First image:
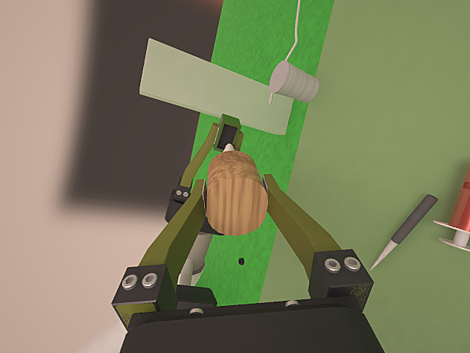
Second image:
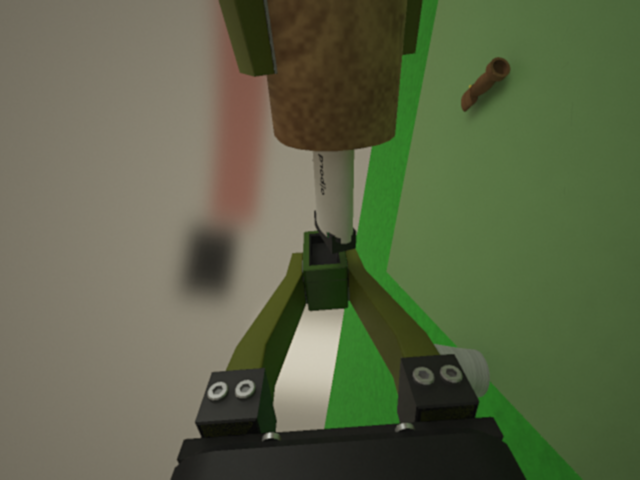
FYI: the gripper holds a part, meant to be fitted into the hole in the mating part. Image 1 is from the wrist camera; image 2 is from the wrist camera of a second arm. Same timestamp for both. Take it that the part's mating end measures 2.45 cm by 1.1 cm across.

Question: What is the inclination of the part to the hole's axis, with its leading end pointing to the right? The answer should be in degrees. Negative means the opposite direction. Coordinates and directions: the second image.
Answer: -1
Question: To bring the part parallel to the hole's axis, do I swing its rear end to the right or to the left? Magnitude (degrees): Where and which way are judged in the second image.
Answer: left, 1°
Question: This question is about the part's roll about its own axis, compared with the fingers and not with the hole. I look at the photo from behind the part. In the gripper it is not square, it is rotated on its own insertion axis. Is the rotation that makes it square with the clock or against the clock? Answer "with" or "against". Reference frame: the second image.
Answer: against
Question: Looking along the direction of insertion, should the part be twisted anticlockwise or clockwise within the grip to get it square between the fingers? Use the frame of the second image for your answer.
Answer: anticlockwise
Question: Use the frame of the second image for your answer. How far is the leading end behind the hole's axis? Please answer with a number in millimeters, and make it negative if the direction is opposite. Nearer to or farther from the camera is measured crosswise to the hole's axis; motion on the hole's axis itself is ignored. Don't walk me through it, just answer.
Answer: -12.5
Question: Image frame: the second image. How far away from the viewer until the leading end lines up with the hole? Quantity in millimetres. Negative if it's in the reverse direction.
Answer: 12.5
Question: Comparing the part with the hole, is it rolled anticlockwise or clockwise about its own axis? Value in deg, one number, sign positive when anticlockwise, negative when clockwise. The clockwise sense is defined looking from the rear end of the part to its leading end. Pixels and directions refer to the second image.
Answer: 16
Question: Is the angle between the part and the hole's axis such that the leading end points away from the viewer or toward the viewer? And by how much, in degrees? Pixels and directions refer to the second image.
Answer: toward, 1°
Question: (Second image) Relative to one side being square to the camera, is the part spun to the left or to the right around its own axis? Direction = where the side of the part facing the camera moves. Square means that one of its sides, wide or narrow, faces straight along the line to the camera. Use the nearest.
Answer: right
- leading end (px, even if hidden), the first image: (228, 154)
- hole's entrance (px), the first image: (227, 138)
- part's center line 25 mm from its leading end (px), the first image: (230, 165)
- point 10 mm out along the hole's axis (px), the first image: (227, 141)
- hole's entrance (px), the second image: (323, 247)
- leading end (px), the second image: (334, 237)
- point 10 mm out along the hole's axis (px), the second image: (322, 231)
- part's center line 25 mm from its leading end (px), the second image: (333, 187)
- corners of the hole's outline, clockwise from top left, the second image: (310, 234), (334, 232), (338, 262), (311, 264)
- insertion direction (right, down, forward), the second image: [0.07, 0.83, 0.56]
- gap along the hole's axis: 13.9 mm
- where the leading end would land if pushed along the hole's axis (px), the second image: (335, 261)
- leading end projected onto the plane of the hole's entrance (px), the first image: (228, 149)
